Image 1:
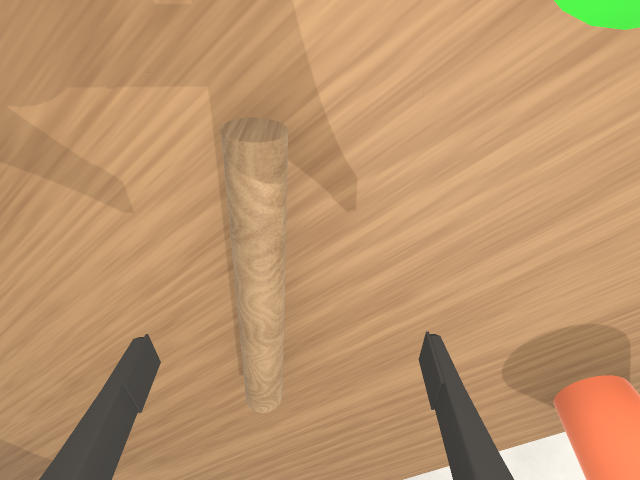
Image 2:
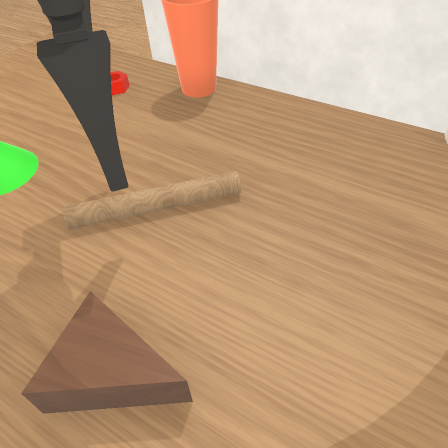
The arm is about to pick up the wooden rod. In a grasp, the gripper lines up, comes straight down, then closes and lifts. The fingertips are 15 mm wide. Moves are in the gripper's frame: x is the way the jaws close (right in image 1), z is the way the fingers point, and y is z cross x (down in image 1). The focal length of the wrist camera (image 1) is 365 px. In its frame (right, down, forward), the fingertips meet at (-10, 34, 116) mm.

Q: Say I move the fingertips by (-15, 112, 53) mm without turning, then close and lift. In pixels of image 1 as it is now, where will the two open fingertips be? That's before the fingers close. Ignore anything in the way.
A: (210, 388) and (348, 387)

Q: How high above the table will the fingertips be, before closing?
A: 4 mm

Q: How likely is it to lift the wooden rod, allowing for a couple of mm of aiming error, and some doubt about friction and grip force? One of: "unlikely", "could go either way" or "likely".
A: could go either way
